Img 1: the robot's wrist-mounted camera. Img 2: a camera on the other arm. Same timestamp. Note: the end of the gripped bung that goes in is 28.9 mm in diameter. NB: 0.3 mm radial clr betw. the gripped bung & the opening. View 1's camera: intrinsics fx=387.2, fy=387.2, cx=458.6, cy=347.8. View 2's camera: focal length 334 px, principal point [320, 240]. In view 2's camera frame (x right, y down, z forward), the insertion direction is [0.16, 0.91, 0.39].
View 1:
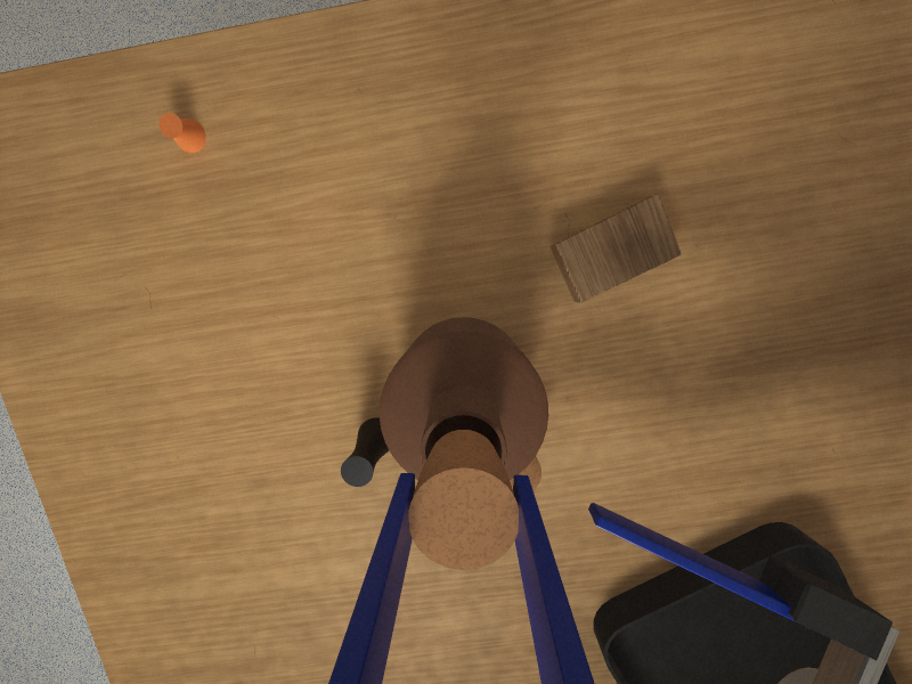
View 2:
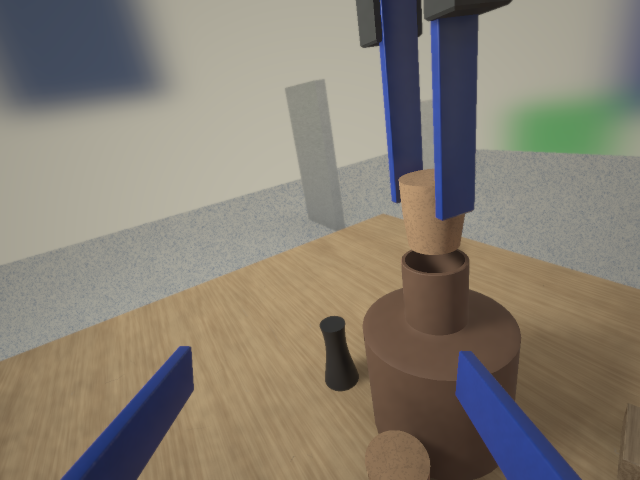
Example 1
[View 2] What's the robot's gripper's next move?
It's lined up and straight, so guide it straight in.
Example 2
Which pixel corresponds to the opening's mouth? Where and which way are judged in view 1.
[463, 451]
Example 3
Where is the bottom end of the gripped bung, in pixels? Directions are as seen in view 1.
[463, 461]
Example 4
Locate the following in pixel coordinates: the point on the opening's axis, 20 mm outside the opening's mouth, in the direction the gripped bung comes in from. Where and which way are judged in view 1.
[463, 478]
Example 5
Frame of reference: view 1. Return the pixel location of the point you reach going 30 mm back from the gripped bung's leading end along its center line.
[463, 510]
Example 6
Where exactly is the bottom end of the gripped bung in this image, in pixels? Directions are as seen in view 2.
[433, 243]
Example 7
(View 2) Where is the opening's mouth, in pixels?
[434, 258]
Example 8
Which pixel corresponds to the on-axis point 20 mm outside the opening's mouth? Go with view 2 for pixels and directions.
[433, 222]
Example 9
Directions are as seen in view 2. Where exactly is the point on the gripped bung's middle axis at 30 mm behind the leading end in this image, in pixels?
[432, 186]
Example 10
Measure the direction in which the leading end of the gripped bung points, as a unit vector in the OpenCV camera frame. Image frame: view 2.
[0.16, 0.91, 0.39]
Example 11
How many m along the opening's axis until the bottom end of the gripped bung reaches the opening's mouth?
0.009 m
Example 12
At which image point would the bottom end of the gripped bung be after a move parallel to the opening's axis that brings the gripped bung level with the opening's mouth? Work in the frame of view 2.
[434, 258]
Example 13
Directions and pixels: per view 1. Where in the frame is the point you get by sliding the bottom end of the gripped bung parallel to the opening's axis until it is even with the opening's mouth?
[463, 451]
